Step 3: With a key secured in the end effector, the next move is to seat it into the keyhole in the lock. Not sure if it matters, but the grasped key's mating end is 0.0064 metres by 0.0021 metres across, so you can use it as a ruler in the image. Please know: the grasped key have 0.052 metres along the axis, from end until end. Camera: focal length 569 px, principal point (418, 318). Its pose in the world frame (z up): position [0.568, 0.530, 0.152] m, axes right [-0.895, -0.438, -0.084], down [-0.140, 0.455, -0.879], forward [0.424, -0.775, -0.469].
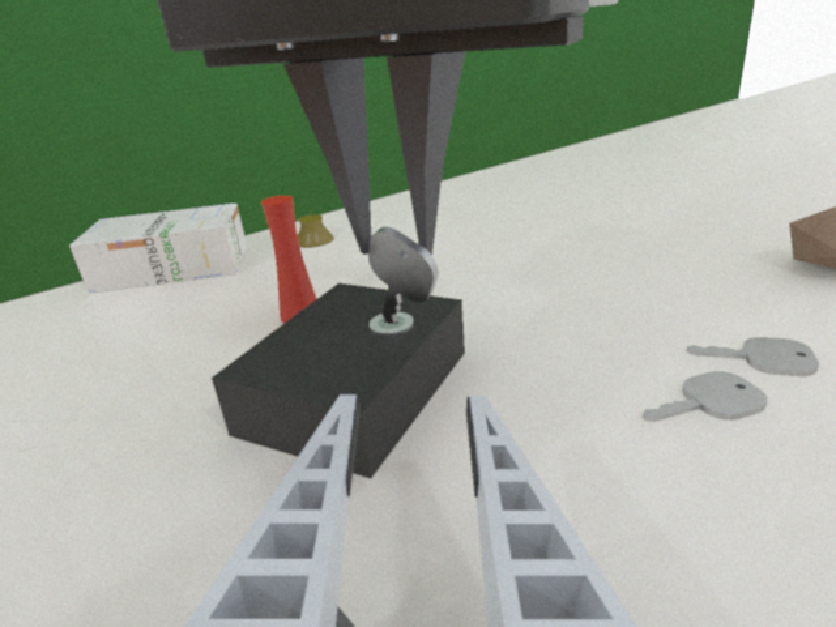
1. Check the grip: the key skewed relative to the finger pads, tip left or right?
Left
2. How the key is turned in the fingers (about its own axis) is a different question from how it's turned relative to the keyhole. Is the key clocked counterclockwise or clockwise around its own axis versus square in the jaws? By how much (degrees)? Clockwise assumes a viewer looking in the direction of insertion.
Can't tell exactly from this view: probably between 19° clockwise and 21° counterclockwise. A closer look or another angle would help.
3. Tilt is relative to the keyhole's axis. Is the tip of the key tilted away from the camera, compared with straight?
Yes
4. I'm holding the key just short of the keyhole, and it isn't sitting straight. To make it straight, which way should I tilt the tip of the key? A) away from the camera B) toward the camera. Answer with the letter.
B
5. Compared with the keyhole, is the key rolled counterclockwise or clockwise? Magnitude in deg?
Can't tell exactly from this view: somewhere between 20° clockwise and 20° counterclockwise. I'd look again from closer, or from another side.
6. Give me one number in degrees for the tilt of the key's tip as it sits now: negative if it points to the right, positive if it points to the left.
+11°
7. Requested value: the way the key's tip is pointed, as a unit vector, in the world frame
[0.43, -0.33, -0.84]
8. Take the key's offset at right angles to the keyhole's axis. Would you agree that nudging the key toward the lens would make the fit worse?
Yes
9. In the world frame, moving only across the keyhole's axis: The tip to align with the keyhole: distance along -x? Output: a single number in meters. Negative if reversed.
-0.0076
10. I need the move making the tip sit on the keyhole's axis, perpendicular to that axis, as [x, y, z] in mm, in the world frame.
[7.6, -14.0, 0.0]
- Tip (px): (388, 321)
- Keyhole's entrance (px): (391, 322)
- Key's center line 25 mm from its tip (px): (397, 287)
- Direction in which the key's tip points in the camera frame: [-0.17, 0.53, 0.83]
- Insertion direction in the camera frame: [0.08, 0.88, 0.47]
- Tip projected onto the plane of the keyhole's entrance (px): (391, 339)
